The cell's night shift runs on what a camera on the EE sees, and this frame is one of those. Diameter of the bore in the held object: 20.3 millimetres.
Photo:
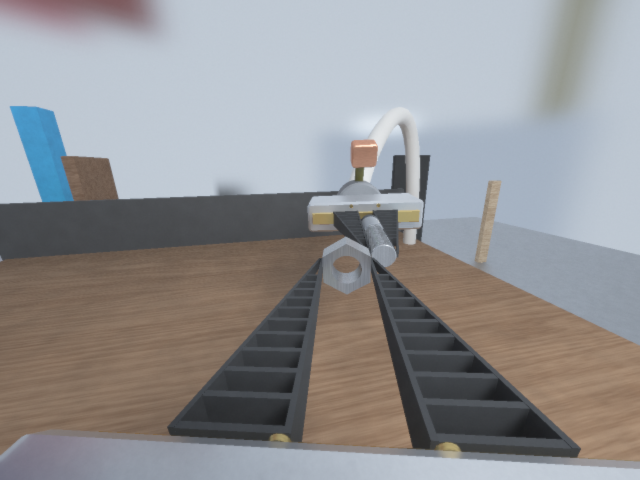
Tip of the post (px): (383, 256)
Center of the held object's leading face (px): (346, 260)
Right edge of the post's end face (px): (395, 253)
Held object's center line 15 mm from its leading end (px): (346, 268)
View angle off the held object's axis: 22°
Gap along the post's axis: 10.0 mm
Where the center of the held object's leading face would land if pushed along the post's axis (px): (345, 255)
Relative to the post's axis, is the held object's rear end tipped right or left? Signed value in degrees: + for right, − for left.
0
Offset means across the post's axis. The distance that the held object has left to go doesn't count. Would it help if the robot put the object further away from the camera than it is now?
Yes
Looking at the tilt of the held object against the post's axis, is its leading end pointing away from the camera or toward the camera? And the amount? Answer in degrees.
Away, 2°
